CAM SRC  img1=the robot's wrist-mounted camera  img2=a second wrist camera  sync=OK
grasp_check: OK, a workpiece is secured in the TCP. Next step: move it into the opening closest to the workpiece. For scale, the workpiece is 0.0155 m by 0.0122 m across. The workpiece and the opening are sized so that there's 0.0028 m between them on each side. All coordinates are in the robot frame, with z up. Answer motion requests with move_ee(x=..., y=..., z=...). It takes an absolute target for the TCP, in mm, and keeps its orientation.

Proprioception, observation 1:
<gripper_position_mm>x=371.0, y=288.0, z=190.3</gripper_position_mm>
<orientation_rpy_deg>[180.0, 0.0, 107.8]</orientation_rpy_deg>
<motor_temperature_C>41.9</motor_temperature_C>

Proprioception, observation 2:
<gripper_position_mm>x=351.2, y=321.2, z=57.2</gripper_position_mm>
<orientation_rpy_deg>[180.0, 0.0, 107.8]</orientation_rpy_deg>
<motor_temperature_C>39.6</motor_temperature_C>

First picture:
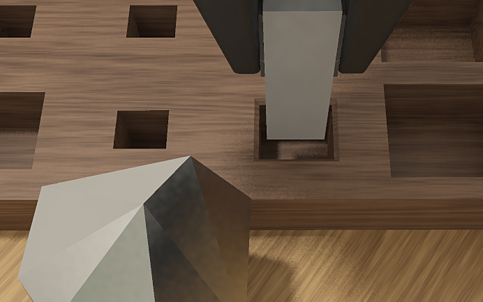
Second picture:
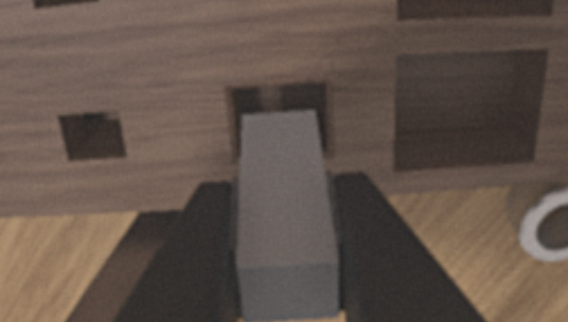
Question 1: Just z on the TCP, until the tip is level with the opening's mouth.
move_ee(x=351.2, y=321.2, z=51.7)
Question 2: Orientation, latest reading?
[180.0, 0.0, 107.8]
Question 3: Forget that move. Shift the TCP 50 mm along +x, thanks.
move_ee(x=401.2, y=321.2, z=57.2)
